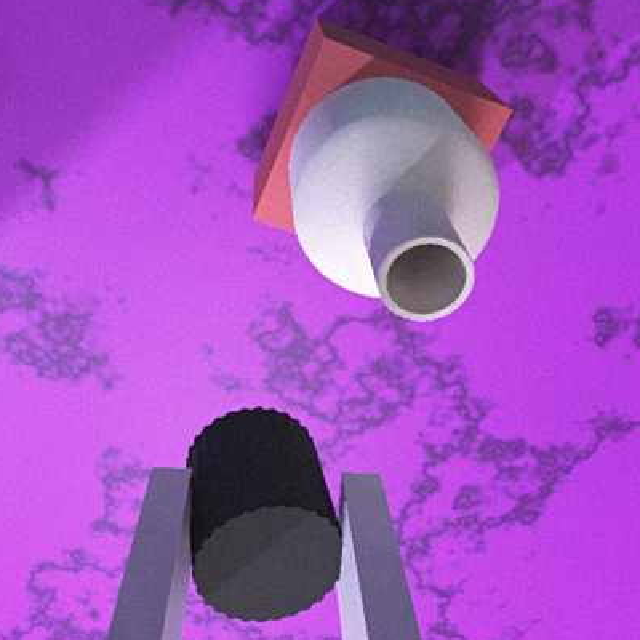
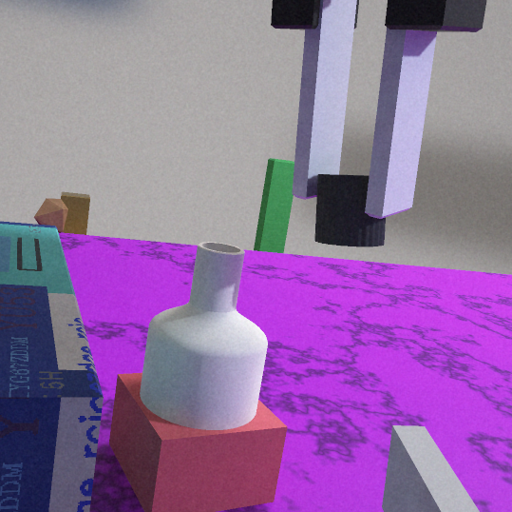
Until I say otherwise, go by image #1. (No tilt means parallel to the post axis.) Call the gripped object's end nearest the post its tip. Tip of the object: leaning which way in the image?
Left

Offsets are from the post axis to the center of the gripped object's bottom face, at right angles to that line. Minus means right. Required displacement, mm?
-31.3 mm

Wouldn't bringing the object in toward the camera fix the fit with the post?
Yes

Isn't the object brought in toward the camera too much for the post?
No
